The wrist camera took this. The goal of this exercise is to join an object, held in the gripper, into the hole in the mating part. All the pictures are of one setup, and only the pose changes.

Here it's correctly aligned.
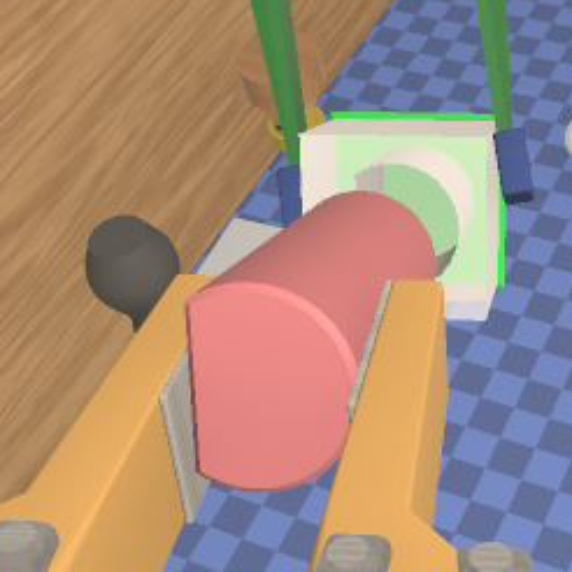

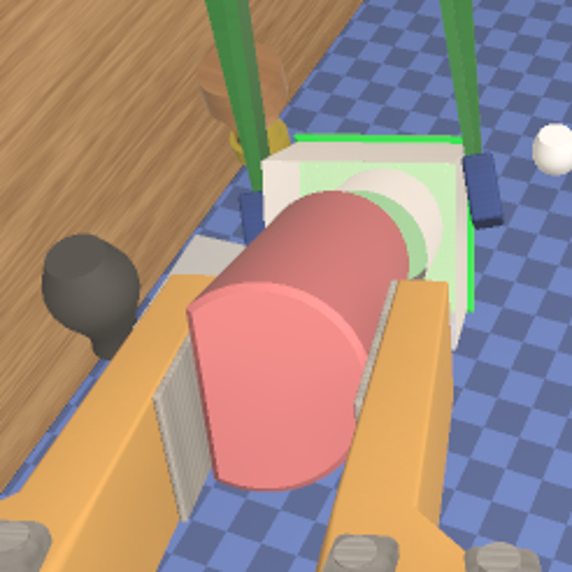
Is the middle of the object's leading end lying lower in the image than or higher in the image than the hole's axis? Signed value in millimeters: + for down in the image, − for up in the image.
-4.9
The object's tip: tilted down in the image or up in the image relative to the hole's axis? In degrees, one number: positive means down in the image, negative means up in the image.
0
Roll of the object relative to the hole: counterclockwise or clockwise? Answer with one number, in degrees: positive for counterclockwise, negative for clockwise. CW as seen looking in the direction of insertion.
+6
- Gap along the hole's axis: 28.6 mm

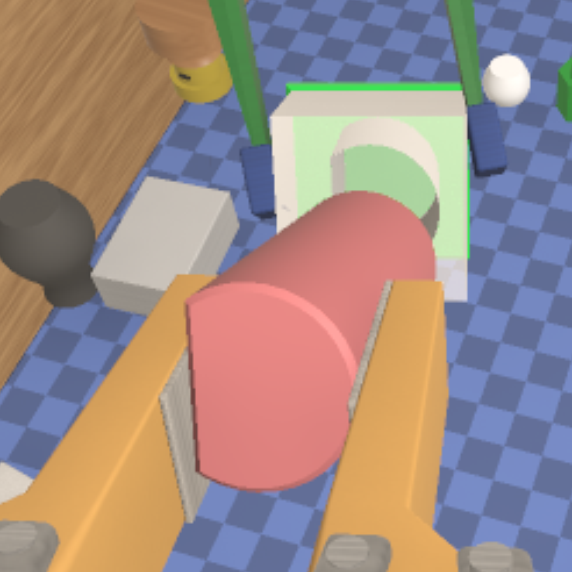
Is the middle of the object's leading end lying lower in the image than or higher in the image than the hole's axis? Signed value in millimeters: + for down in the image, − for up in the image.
+2.9
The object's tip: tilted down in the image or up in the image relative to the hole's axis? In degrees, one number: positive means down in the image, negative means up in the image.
+4
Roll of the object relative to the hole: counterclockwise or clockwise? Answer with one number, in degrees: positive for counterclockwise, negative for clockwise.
0
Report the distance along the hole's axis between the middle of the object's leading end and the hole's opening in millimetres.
Can't tell exactly from nearly end-on: about 21 to 48 mm. A look from the side would help.

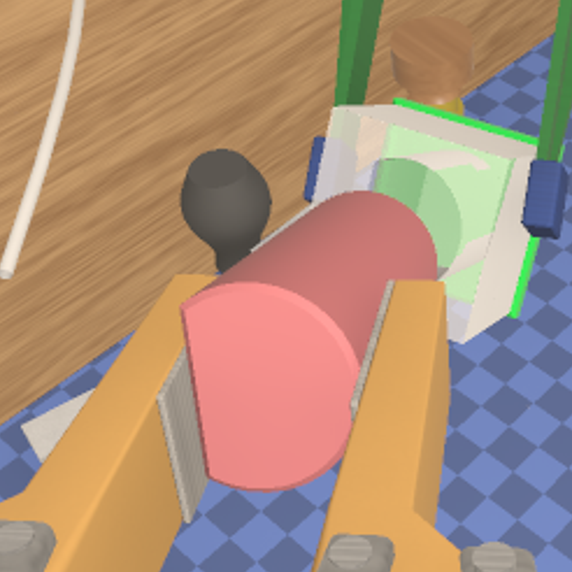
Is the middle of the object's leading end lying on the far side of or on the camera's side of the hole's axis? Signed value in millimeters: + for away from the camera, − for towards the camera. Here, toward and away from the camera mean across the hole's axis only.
-2.9
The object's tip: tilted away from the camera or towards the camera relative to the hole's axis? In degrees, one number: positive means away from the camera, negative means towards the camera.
+11
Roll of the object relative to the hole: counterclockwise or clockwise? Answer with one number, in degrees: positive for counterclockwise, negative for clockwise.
+19
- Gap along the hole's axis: 29.5 mm

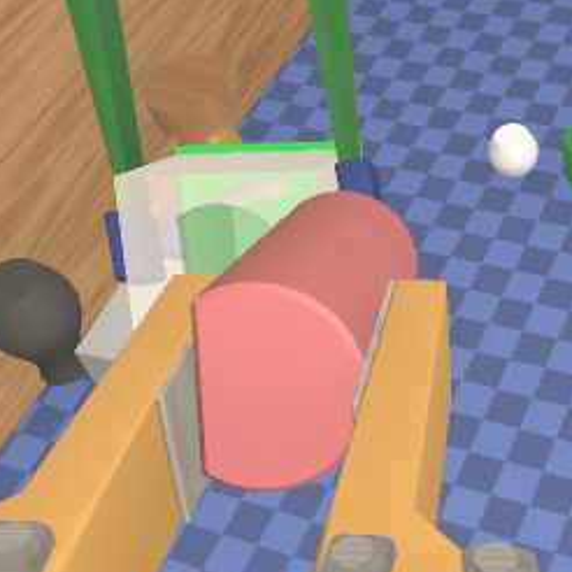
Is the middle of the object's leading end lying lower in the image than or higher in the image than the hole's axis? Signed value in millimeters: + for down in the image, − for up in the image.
-5.5
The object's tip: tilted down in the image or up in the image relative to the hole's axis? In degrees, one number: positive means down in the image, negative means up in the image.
0
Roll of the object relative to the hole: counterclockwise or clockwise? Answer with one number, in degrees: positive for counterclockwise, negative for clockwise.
-3
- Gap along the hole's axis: 11.5 mm

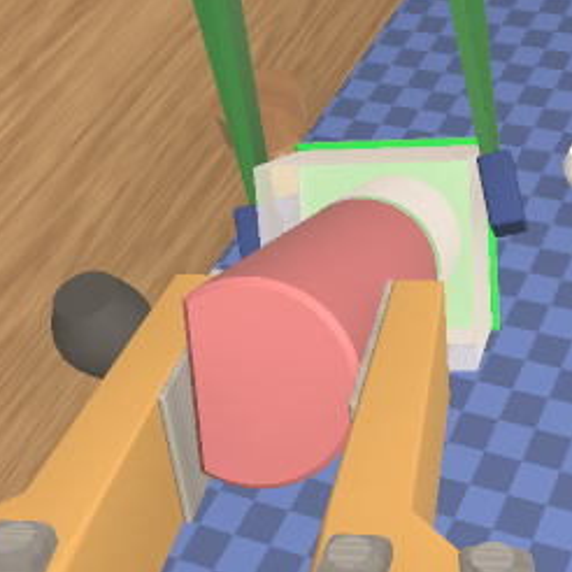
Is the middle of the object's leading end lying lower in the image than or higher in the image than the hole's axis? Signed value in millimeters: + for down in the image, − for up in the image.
-0.2
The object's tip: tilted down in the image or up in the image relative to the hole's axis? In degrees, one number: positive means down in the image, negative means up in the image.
0
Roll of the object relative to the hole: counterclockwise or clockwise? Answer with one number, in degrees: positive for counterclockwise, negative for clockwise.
0
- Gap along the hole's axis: 1.8 mm

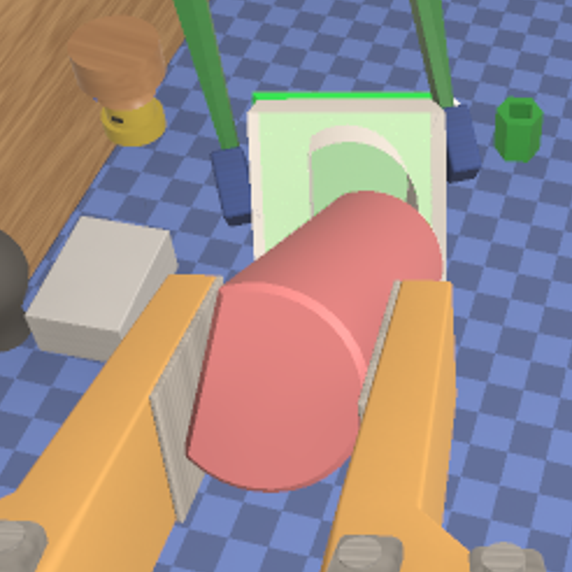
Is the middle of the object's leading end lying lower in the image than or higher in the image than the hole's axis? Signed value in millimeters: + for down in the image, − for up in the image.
+6.0
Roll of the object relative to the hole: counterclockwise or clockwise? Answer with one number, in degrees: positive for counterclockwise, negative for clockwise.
-15
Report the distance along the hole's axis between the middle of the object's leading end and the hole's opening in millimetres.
Can't tell exactly from nearly end-on: about 18 to 46 mm. A look from the side would help.

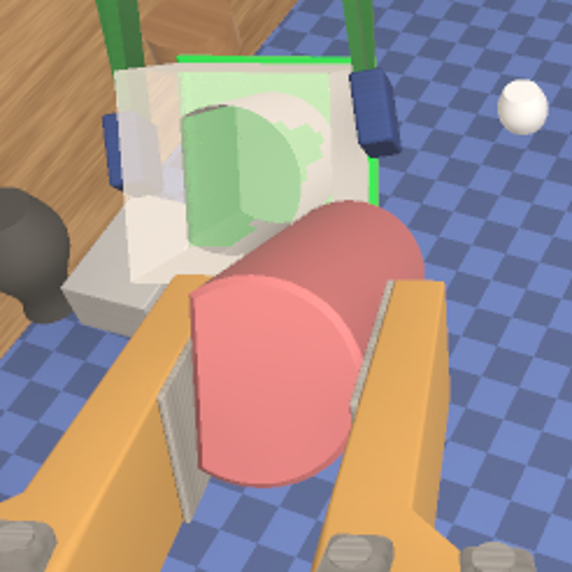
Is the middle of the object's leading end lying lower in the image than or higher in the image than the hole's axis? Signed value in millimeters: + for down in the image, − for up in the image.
+18.4
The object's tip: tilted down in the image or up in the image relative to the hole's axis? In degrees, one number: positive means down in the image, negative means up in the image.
+2
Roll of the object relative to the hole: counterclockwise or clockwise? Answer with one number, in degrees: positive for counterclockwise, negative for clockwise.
0
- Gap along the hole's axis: 2.5 mm
